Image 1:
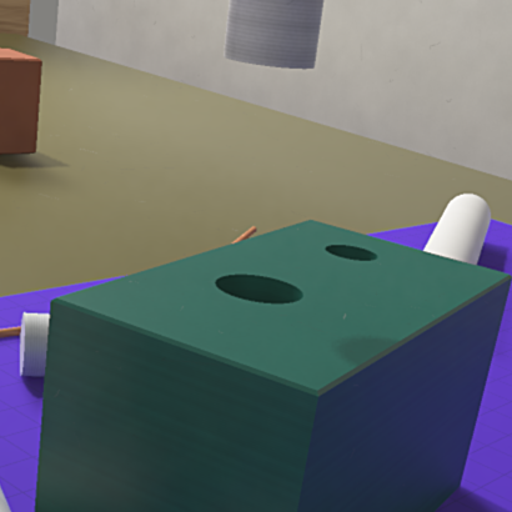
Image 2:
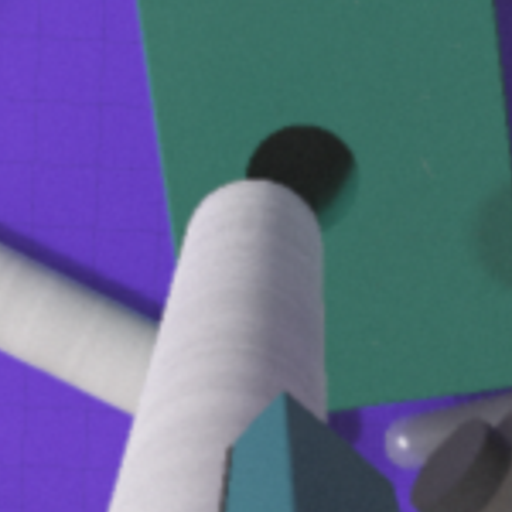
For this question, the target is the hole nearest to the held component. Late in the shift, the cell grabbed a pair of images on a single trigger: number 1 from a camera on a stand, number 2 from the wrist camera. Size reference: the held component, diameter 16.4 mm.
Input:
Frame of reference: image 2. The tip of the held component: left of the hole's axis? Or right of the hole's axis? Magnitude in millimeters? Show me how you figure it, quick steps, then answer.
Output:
Tip at (254, 246), hole at (302, 180)
Gap along the axis ≈ 40.4 mm
Pushed straight in, it lands at (258, 171)
Its miss has a component of 44.1 px left
Scale that way ≈ 6.83 px/mm
Offset = 44.1 / 6.83 = 6.5 mm
=> left, 6.5 mm
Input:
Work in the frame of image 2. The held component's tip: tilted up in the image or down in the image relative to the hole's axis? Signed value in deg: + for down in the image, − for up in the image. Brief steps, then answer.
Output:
Tip at (254, 246)
50 mm back along its center line: (234, 407)
If it were straight, that would be at (245, 399)
The difference has a component of 7.6 px down in the image
At about 10.67 px/mm, that's 7.6 / 10.67 = 0.7 mm
Its back end leans asin(0.7 / 50) = 1° that way, so its tip points up in the image
=> -1
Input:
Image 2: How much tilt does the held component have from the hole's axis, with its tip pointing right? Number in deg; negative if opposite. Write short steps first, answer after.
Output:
Tip at (254, 246)
50 mm back along its center line: (234, 407)
If it were straight, that would be at (245, 399)
The difference has a component of 11.3 px left
At about 11.21 px/mm, that's 11.3 / 11.21 = 1.0 mm
Its back end leans asin(1.0 / 50) = 1° that way, so its tip points right
=> 1
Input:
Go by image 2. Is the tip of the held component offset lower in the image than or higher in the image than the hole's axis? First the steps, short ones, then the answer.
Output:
Tip at (254, 246), hole at (302, 180)
Gap along the axis ≈ 40.4 mm
Pushed straight in, it lands at (258, 171)
Its miss has a component of 9.6 px up in the image
Scale that way ≈ 6.66 px/mm
Offset = 9.6 / 6.66 = 1.4 mm
=> higher
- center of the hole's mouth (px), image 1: (259, 288)
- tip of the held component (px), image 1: (269, 61)
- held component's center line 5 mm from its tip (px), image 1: (272, 32)
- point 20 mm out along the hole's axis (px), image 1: (275, 183)
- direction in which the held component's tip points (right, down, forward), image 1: [-0.11, 0.92, 0.38]
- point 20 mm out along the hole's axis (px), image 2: (304, 214)
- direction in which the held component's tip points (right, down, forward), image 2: [0.00, -0.17, 0.98]
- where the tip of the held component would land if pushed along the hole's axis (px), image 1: (237, 277)
